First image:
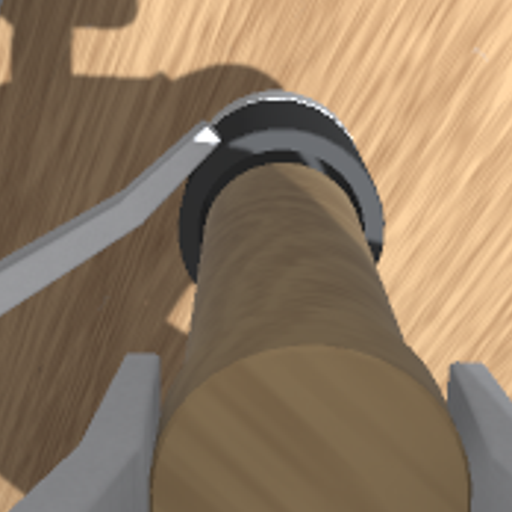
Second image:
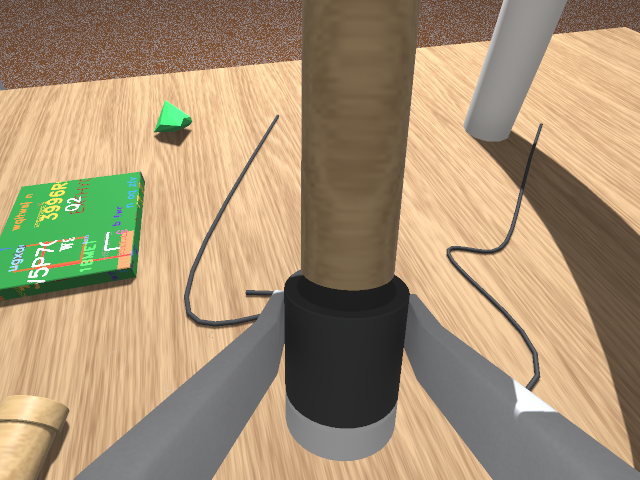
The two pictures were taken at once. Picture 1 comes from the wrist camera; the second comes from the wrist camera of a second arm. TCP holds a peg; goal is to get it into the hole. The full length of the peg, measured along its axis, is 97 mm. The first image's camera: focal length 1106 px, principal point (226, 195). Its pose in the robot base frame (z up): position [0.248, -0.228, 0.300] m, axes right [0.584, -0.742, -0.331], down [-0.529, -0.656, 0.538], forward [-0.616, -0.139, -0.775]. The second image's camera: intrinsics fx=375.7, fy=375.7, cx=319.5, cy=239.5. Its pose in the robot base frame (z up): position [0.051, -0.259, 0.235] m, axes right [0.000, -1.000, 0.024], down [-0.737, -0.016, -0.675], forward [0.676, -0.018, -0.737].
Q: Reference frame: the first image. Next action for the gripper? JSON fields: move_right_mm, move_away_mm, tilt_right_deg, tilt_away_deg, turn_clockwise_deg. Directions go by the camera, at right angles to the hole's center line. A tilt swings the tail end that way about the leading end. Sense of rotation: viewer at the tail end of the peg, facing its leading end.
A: {"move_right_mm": 0.0, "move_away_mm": 0.0, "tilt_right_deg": 0, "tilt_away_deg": 0, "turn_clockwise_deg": 0}
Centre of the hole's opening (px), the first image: (281, 231)
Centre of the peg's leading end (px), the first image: (282, 240)
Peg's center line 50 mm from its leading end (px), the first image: (292, 335)
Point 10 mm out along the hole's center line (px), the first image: (282, 246)
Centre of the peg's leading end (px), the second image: (347, 268)
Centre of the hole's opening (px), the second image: (346, 285)
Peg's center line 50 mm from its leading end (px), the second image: (355, 98)
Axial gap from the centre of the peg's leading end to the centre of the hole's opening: 5.9 mm
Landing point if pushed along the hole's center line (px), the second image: (346, 285)
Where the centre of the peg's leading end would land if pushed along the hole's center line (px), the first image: (281, 231)
